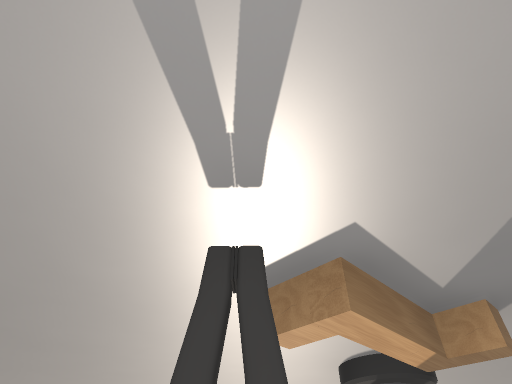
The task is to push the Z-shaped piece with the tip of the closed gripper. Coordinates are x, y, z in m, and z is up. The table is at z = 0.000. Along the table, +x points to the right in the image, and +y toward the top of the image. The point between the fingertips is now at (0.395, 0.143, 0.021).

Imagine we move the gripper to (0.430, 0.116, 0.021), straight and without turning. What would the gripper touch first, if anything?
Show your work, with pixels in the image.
Path of the gripper's tip: (236, 254) to (312, 284)
Height above the table: 0.021 m to 0.021 m
Nothing is in the way.
Answer: Nothing
